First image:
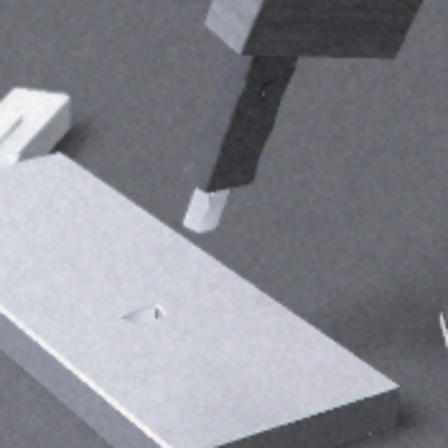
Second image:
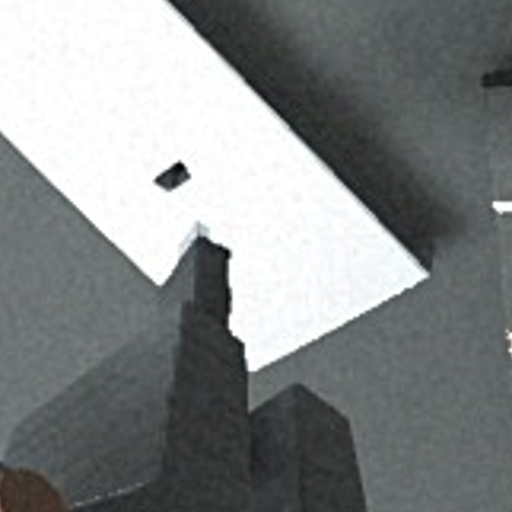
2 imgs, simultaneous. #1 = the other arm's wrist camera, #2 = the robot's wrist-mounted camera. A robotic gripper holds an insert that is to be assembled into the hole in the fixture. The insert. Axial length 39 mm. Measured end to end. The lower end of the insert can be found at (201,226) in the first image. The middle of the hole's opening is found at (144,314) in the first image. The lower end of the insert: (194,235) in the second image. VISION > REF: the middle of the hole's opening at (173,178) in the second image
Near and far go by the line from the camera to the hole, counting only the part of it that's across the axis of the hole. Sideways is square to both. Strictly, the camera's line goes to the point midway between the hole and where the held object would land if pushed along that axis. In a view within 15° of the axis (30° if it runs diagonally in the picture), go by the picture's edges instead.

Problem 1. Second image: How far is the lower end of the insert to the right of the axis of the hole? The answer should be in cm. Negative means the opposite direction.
+0.50
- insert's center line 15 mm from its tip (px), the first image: (241,112)
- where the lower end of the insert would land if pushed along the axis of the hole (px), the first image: (197,314)
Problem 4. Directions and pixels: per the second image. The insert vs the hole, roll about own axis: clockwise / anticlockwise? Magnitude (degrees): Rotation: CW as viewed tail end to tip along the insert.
anticlockwise, 15°
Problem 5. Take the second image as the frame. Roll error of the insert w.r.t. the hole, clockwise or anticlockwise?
anticlockwise
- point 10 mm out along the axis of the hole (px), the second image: (146,228)
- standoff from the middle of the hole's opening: 1.17 cm
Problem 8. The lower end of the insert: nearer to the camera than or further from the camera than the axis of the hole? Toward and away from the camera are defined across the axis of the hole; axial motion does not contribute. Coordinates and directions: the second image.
nearer
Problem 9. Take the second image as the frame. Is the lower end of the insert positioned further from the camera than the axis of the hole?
no
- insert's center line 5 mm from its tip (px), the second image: (193,264)
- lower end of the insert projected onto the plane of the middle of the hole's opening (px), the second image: (223,175)
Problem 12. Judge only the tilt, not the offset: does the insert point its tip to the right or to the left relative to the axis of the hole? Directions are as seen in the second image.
left
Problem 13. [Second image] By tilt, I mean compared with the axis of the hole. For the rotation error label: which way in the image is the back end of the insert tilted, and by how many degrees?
Right, 14°
